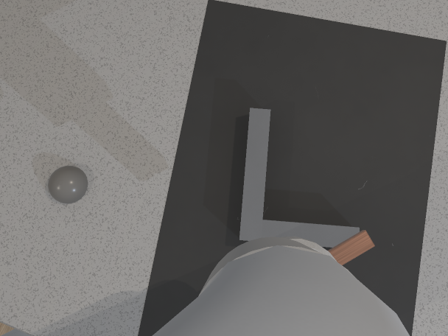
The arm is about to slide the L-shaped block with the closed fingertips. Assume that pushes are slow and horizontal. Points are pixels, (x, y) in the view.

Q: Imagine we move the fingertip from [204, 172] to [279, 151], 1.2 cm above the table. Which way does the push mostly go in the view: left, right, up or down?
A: right

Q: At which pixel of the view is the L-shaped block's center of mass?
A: [277, 199]

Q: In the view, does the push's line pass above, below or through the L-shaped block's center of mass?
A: Above it

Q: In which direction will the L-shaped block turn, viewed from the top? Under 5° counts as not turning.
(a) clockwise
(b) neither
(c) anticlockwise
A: a
